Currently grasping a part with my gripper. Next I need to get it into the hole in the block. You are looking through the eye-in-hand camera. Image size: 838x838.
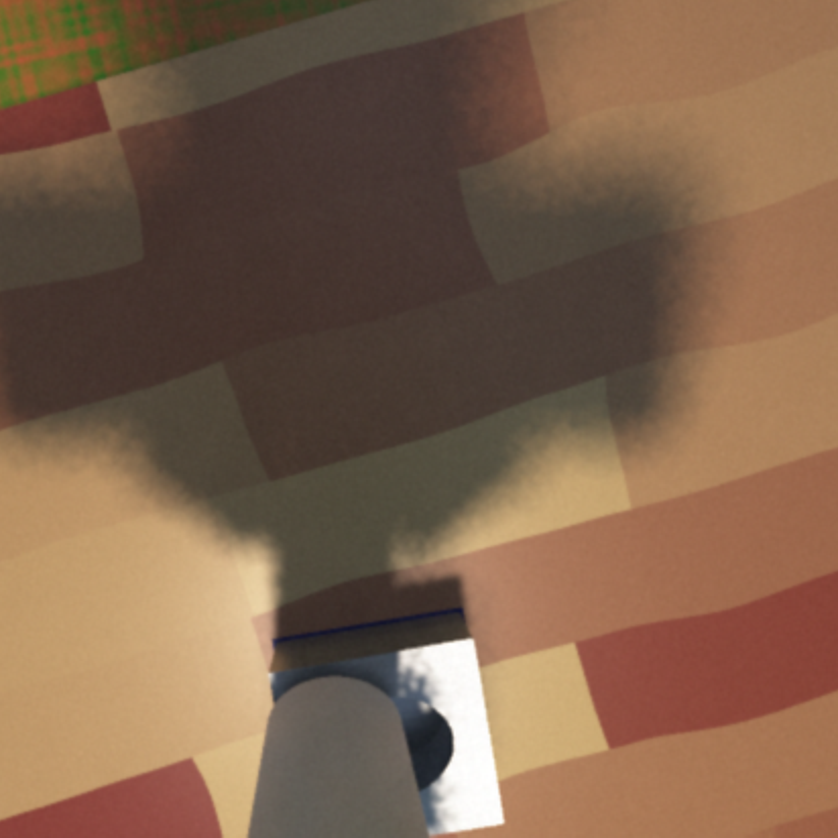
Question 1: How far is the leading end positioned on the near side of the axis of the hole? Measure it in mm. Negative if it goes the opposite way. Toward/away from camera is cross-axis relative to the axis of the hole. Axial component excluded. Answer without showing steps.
+6.1

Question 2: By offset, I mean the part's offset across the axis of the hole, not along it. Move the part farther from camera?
Yes

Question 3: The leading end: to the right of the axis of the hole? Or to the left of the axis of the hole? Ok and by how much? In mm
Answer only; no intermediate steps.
11.0 mm left

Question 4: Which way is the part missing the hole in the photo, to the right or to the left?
It's missing it to the left.

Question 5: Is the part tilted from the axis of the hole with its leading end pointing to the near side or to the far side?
far side

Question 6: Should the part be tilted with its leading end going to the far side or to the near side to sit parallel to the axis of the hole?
near side

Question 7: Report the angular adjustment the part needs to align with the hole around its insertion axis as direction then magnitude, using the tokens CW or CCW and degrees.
CCW 10
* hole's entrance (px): (388, 748)
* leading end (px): (334, 727)
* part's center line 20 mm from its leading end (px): (335, 775)
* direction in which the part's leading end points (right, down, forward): [-0.03, 0.07, 1.00]
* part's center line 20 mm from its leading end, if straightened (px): (332, 779)
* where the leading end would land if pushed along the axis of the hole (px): (334, 721)
